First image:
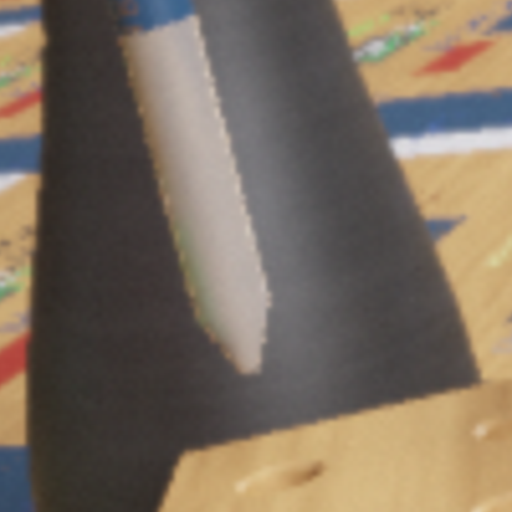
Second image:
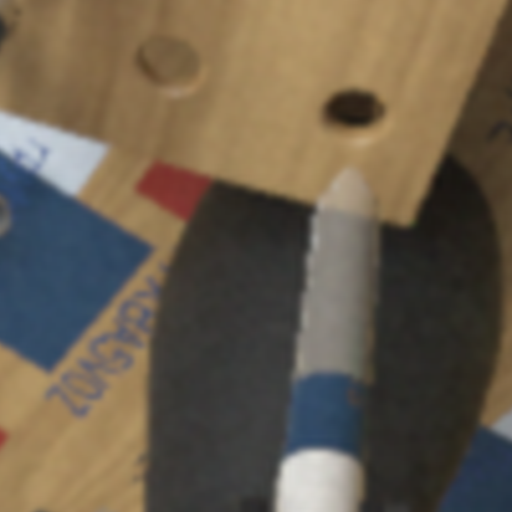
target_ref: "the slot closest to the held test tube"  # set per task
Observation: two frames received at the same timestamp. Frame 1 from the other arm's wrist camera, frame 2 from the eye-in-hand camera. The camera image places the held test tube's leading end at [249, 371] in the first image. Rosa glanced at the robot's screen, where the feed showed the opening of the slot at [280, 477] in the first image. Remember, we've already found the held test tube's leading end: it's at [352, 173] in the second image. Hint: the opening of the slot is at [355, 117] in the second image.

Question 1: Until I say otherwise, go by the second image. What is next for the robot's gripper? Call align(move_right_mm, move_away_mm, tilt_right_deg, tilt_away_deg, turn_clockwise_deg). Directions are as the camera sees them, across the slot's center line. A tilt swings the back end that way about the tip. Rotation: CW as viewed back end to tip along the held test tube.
align(-0.2, 0.1, 0, 0, 0)
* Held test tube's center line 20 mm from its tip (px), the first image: [201, 192]
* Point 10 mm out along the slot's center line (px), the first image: [257, 392]
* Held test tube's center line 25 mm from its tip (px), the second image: [339, 310]
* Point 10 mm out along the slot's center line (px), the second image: [351, 161]
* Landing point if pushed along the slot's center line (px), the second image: [357, 117]
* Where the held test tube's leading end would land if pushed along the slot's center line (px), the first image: [278, 478]
